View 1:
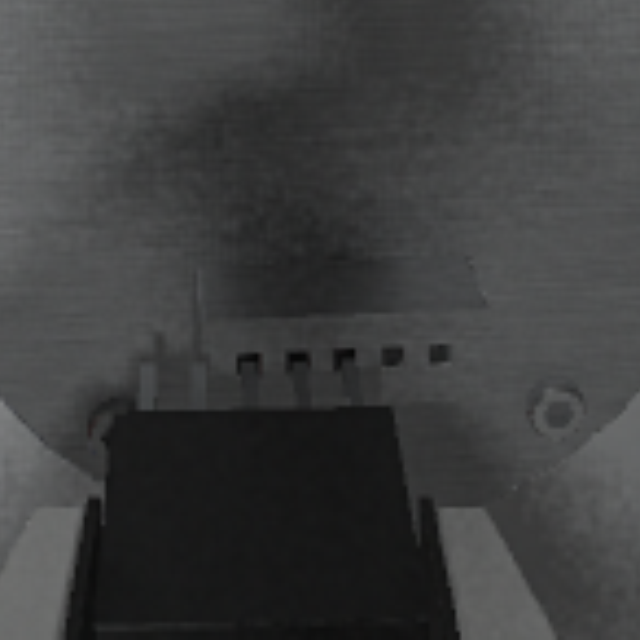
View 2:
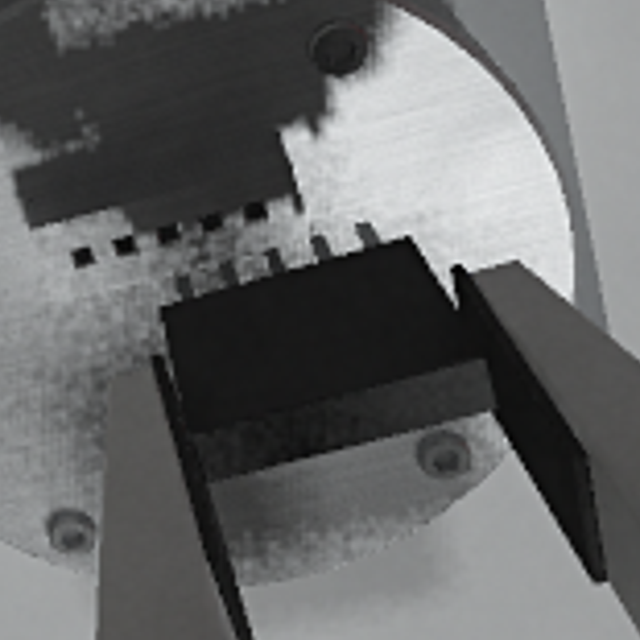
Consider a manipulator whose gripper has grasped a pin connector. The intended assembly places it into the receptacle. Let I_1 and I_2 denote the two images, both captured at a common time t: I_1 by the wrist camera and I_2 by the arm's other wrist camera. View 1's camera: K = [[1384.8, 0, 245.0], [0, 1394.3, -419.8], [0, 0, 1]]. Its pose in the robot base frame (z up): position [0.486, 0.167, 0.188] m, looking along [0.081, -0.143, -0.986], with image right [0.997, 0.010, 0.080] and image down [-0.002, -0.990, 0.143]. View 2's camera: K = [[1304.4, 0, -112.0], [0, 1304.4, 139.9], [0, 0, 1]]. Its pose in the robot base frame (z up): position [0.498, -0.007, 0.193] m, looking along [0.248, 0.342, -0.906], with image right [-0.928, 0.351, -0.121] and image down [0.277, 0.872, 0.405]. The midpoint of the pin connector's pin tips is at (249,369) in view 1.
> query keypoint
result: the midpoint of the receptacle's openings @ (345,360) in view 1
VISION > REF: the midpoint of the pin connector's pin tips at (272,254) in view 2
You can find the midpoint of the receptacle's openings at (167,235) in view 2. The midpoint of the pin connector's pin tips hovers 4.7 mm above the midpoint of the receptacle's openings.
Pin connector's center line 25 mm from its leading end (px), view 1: (258,582)
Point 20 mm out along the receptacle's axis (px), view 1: (378,514)
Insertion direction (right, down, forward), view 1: [-0.08, -0.14, 0.99]
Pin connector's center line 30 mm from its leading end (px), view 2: (337,410)
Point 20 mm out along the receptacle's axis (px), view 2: (182,327)
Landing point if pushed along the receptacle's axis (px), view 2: (266,234)
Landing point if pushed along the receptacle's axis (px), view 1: (245,337)

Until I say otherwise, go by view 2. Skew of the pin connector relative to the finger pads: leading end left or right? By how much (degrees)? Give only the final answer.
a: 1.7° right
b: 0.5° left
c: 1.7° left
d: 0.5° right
a

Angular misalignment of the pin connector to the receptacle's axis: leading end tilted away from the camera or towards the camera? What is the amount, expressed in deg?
Away, 0.3°

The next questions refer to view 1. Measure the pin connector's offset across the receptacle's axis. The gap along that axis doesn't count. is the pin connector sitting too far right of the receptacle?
no

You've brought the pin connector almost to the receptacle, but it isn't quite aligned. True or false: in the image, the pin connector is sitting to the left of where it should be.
True
